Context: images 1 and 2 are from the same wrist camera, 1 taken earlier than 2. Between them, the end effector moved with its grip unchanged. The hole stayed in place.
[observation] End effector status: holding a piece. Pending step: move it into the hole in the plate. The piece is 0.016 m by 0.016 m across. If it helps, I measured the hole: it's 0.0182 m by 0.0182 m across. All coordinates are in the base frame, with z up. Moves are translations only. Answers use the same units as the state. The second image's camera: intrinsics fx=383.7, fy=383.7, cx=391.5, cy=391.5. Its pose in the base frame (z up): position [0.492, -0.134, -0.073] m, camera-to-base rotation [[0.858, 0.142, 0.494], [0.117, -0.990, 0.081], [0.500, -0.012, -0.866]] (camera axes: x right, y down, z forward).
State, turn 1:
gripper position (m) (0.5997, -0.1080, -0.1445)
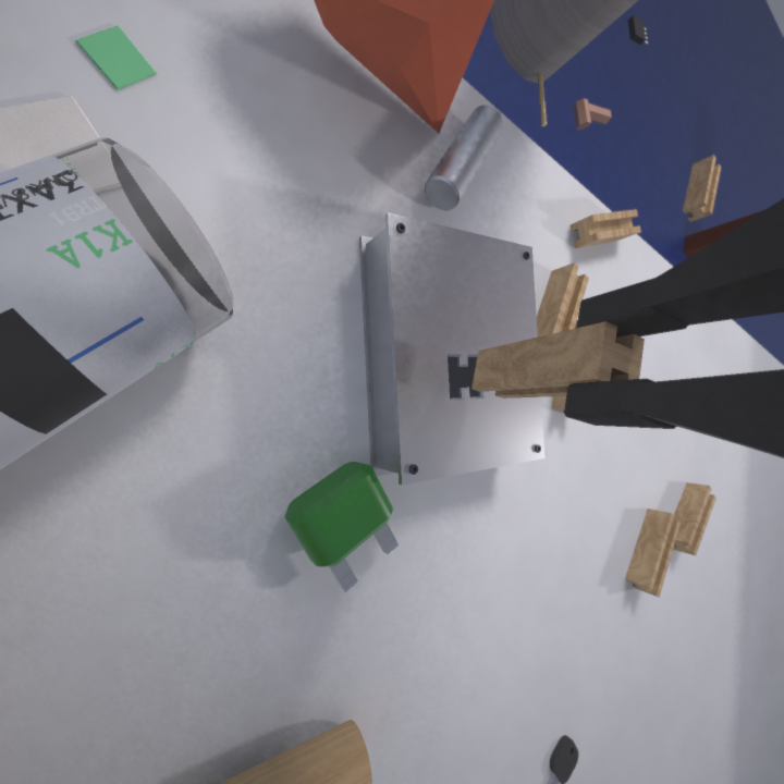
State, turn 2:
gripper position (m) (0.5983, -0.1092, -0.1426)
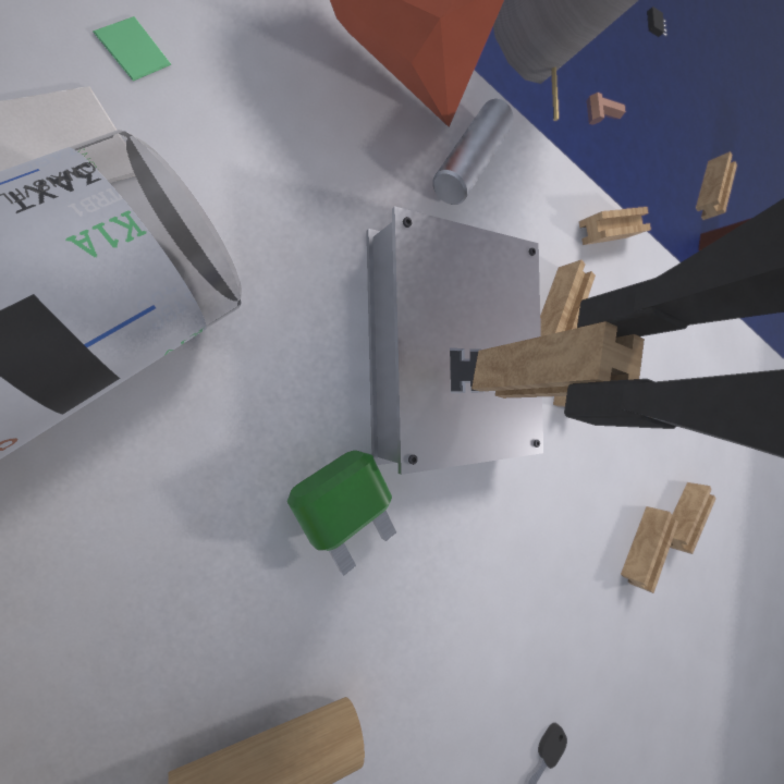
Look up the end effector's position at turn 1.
(0.5997, -0.1080, -0.1445)
